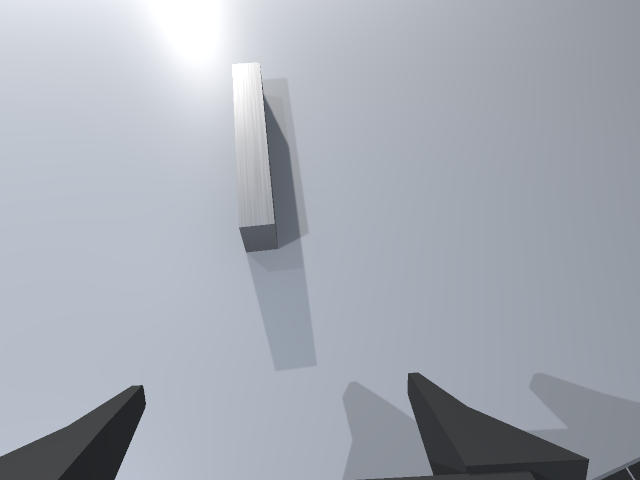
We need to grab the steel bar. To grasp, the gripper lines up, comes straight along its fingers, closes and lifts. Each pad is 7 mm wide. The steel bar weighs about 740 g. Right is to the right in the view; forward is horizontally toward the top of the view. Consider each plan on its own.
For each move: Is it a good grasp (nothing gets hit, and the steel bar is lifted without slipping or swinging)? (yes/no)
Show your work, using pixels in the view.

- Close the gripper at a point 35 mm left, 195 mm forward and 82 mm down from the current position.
Open fingertips: (194, 130) and (308, 127)
Their height above the table: 21 mm
Way in: clear.
The fingers overlap it by 16 mm from their tips.
Width at the pads: 22 mm
Once gripped, the pads press on it about 5° from head-on.
Weight: about 740 g
Center of mass: (253, 149)
The pads can hold that.
Answer: yes

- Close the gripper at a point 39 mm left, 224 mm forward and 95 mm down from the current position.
Open fingertips: (198, 115) and (303, 112)
Their height above the table: 8 mm
Way in: clear.
The fingers overlap it by 35 mm from their tips.
Width at the pads: 23 mm
Once gripped, the pads press on it head-on.
Weight: about 740 g
Center of mass: (253, 149)
The pads can hold that.
Answer: yes

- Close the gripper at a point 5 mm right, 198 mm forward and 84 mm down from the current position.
Open fingertips: (251, 129) and (363, 127)
Their height above the table: 19 mm
Way in: a finger hits the steel bar at (243, 135).
Answer: no

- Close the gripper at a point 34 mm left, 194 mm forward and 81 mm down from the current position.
Open fingertips: (195, 129) and (309, 126)
Their height above the table: 23 mm
Way in: clear.
The fingers overlap it by 14 mm from their tips.
Width at the pads: 22 mm
Once gripped, the pads press on it about 5° from head-on.
Weight: about 740 g
Center of mass: (253, 149)
The pads can hold that.
Answer: yes

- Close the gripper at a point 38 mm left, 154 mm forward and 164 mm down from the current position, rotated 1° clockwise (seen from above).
Open fingertips: (206, 237) and (304, 236)
Their height above the table: -61 mm
Way in: a finger hits the table at (307, 274).
Answer: no

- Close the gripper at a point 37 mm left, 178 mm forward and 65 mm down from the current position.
Open fingertips: (181, 129) and (304, 126)
Their height above the table: 38 mm
Way in: clear.
Between the pads: nothing. They close 8 mm short of it.
Answer: no

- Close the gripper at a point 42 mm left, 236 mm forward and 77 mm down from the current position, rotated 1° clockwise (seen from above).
Open fingertips: (191, 83) and (299, 82)
Their height above the table: 27 mm
Way in: clear.
The fingers overlap it by 8 mm from their tips.
Width at the pads: 22 mm
Once gripped, the pads press on it about 10° from head-on.
Weight: about 740 g
Center of mass: (253, 149)
That's more twist than the pads can resist.
Answer: no

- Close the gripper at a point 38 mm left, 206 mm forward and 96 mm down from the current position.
Open fingertips: (196, 132) and (303, 129)
Their height above the table: 8 mm
Way in: clear.
The fingers overlap it by 36 mm from their tips.
Width at the pads: 21 mm
Once gripped, the pads press on it head-on.
Weight: about 740 g
Center of mass: (253, 149)
The pads can hold that.
Answer: yes
